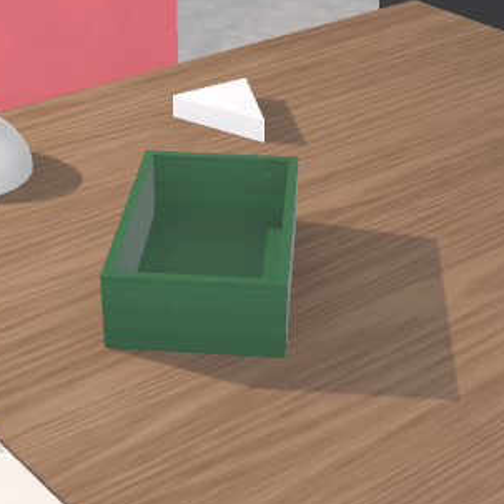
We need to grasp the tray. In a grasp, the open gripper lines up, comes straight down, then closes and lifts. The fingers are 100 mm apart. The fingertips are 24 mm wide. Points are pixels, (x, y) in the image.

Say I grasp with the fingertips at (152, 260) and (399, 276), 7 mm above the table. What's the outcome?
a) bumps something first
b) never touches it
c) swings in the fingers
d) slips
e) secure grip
a
